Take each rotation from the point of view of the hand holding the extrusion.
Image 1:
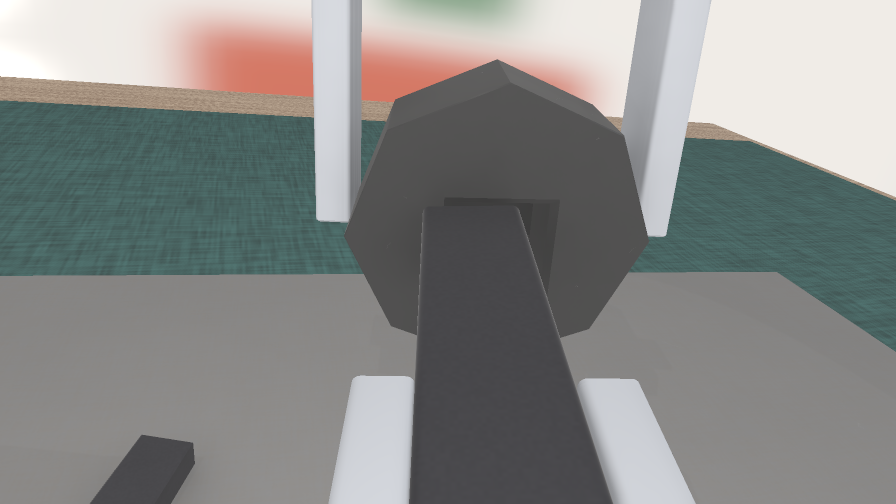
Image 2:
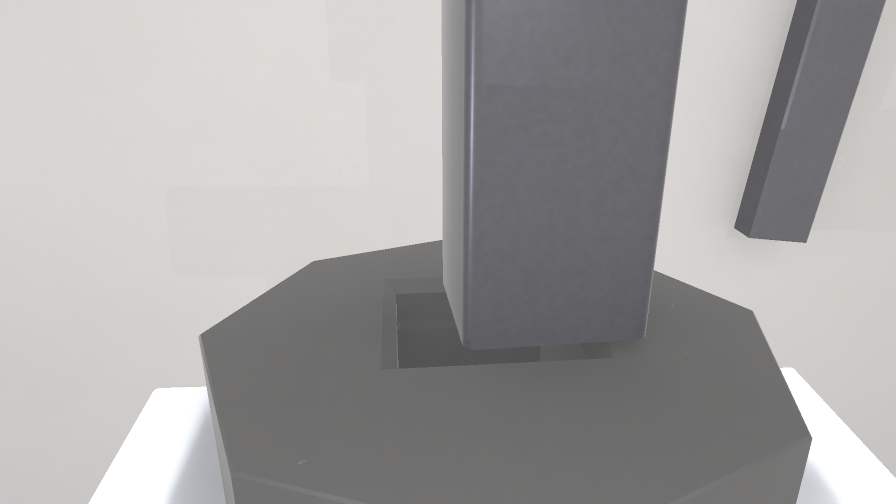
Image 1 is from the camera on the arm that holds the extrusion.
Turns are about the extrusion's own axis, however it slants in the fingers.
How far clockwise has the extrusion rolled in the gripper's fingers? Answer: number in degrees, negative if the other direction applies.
-2
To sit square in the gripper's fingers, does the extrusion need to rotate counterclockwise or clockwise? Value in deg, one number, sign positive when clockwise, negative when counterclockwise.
2
